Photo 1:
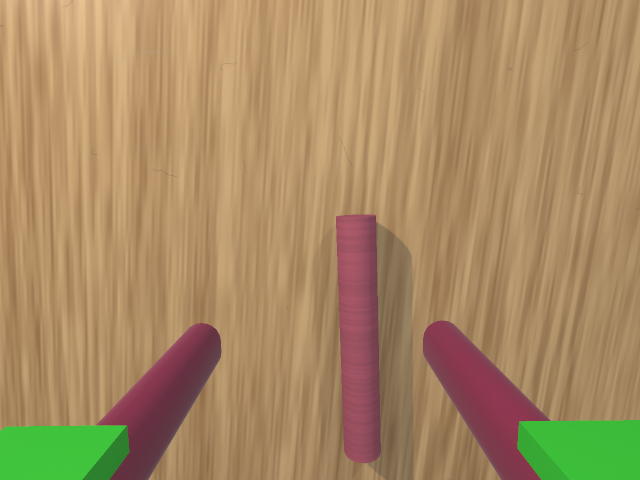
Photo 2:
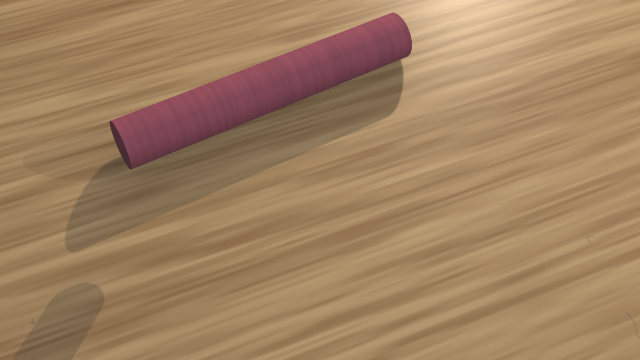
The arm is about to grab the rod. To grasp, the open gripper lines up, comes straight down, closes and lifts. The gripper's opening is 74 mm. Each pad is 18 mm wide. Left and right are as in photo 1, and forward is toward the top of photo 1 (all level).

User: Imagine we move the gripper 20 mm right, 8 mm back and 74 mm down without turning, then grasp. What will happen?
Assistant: It's held firmly, and lifts cleanly.

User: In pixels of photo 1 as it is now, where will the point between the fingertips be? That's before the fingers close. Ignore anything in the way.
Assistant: (356, 303)

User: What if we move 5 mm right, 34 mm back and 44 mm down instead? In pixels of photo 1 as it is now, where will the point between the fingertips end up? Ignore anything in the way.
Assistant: (331, 372)

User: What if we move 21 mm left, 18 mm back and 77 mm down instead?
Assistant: (285, 319)

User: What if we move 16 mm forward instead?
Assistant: (322, 302)

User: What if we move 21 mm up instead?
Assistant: (322, 374)
